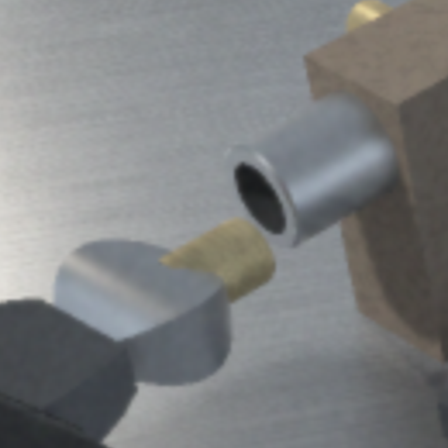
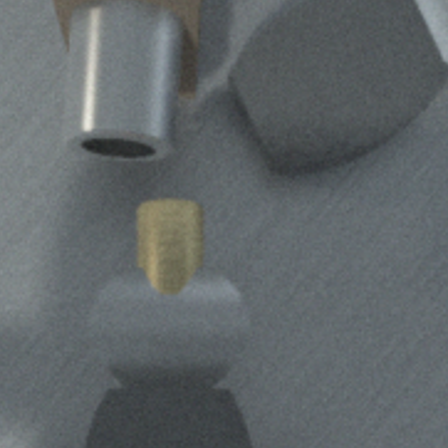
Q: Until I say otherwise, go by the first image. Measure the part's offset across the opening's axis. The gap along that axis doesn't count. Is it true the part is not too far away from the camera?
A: Yes
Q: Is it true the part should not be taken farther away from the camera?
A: No
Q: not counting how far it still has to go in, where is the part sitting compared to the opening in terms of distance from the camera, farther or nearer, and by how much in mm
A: nearer, 5 mm
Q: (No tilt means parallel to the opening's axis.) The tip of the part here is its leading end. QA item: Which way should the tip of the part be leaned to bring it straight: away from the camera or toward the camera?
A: The tip should be leaned 5° toward the camera.
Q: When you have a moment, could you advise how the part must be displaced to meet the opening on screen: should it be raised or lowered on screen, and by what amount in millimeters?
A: Raised, 4 mm
